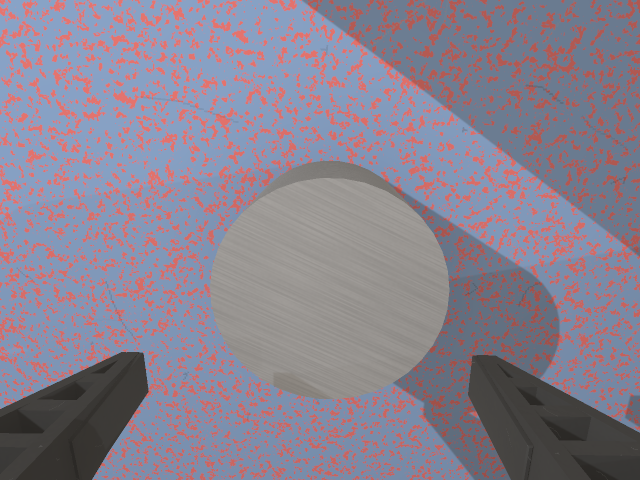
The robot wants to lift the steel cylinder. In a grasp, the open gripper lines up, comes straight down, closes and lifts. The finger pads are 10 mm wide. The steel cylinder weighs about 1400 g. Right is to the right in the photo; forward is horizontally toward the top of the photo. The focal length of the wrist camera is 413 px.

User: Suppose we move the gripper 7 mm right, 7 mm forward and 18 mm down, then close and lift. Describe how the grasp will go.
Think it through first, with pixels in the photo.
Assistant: Open fingertips: (199, 308) and (478, 310)
Their height above the table: 56 mm
Way in: clear.
Between the pads: nothing. They close 7 mm short of it.
Answer: The fingers miss it, and close on air.

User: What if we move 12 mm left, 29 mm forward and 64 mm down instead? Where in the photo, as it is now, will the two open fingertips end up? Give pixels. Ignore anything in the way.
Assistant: (178, 198) and (384, 198)

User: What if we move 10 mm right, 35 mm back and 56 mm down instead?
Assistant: (243, 366) and (437, 368)
